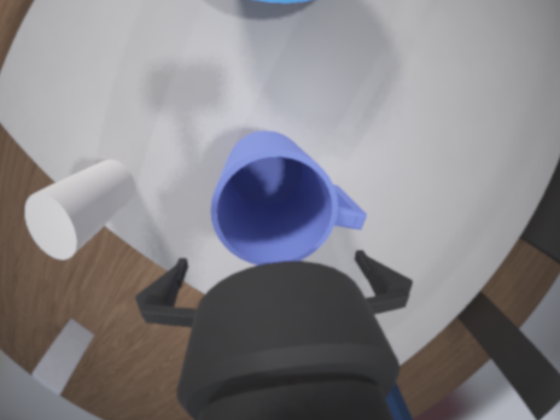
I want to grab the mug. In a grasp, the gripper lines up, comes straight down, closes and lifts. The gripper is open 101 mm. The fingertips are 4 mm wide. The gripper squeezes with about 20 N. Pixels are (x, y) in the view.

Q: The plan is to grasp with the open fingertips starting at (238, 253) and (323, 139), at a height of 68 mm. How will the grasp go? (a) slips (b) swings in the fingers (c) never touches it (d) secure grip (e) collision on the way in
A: d
